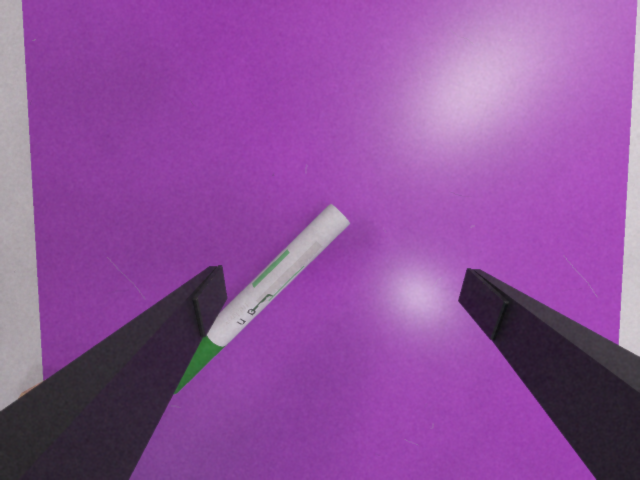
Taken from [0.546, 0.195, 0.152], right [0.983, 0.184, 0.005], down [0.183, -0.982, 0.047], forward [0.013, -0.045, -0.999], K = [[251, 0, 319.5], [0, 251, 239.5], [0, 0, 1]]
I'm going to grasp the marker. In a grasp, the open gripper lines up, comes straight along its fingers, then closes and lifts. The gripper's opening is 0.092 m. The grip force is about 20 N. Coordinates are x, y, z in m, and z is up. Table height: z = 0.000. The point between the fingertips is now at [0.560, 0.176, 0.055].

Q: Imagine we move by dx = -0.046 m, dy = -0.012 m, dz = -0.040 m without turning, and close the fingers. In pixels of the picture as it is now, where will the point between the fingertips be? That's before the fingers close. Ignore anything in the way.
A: [249, 274]

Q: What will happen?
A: It slips out of the fingers as they lift.
